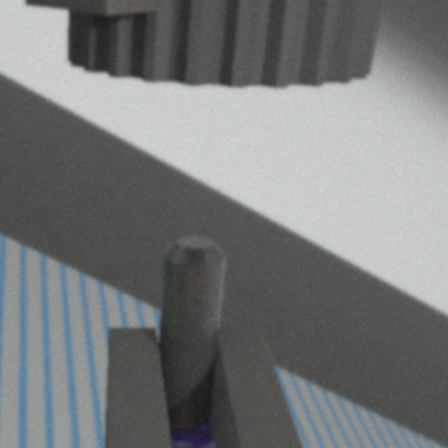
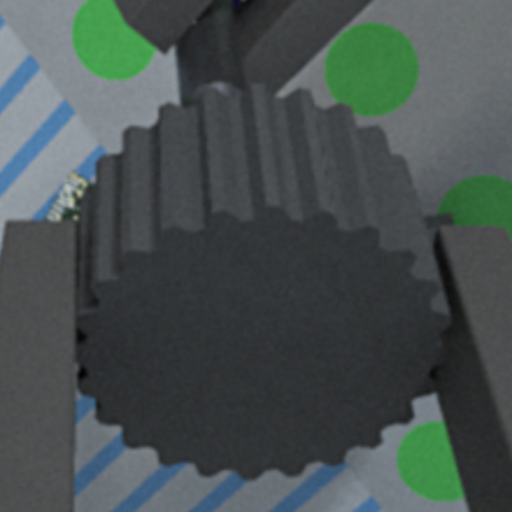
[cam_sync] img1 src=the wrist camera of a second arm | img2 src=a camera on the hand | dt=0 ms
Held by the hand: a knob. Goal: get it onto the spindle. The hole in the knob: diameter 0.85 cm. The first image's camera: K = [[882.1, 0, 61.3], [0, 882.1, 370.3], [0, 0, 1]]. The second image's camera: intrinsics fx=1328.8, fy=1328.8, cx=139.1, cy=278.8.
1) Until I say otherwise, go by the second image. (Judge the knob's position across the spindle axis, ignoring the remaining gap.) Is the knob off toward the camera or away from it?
toward
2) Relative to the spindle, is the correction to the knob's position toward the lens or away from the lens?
Away from the lens
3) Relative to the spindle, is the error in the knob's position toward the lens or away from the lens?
Toward the lens
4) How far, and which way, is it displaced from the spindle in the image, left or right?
1.7 mm right
